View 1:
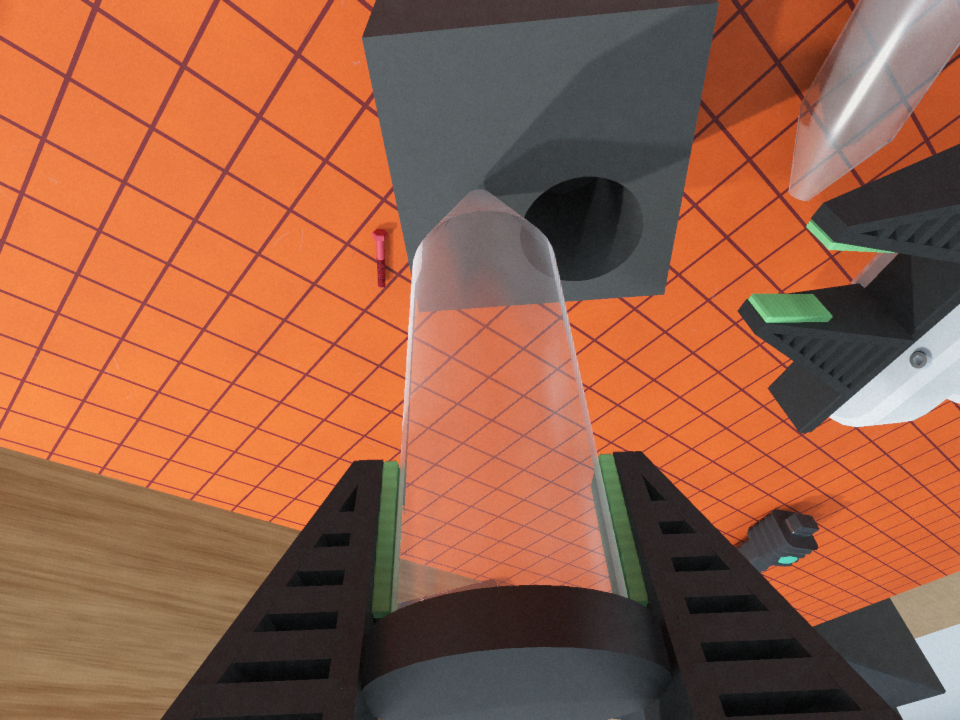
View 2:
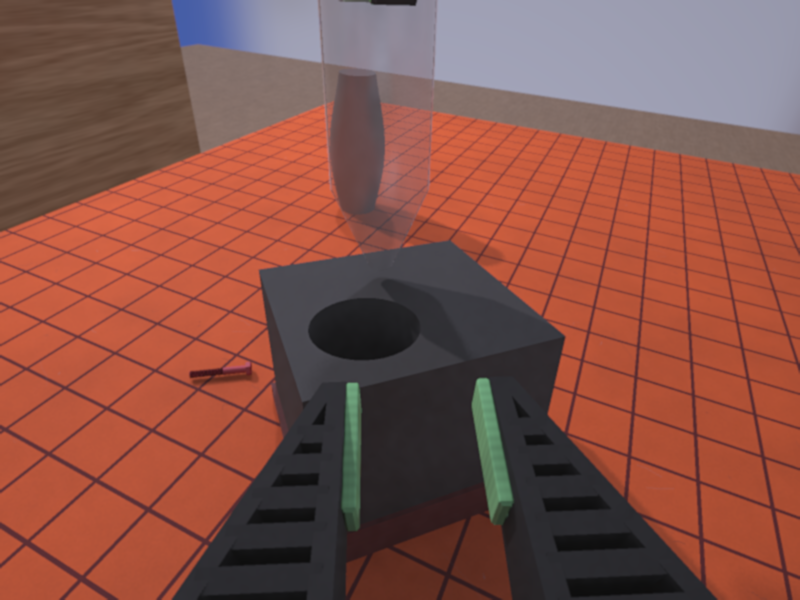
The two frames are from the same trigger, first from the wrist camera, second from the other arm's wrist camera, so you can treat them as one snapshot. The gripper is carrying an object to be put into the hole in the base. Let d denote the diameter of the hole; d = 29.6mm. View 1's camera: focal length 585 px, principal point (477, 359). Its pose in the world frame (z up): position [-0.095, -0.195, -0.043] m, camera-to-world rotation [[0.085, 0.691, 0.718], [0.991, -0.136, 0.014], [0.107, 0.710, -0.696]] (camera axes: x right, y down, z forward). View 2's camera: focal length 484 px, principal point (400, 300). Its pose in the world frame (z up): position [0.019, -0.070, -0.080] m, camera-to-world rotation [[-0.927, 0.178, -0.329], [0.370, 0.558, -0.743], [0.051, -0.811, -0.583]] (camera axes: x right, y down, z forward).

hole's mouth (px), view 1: (581, 232)
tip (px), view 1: (479, 203)
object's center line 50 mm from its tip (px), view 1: (491, 369)
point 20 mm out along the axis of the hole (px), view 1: (593, 285)
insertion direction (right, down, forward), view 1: [-0.01, -0.72, 0.69]
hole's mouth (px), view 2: (364, 326)
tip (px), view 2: (380, 265)
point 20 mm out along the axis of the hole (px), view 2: (362, 257)
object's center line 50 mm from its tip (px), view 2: (378, 89)
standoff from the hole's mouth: 4.7 mm
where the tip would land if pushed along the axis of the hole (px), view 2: (380, 278)
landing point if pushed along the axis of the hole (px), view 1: (478, 192)
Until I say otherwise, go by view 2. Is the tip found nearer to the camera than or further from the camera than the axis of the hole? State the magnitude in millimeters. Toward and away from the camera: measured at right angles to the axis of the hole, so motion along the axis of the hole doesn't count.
further, 26.6 mm
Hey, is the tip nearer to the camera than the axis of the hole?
no
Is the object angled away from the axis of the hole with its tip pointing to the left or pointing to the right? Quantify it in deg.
0°
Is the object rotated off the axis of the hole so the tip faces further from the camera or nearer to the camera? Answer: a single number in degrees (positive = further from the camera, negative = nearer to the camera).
2
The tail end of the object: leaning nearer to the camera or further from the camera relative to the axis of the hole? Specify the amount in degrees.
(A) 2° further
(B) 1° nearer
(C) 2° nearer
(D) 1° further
C
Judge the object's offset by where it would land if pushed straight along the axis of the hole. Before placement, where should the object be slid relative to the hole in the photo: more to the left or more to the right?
It should be slid more to the left.
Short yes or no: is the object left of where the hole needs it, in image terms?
No
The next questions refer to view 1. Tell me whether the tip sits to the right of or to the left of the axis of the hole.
left
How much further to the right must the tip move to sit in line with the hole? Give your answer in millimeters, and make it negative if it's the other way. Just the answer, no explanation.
22.3
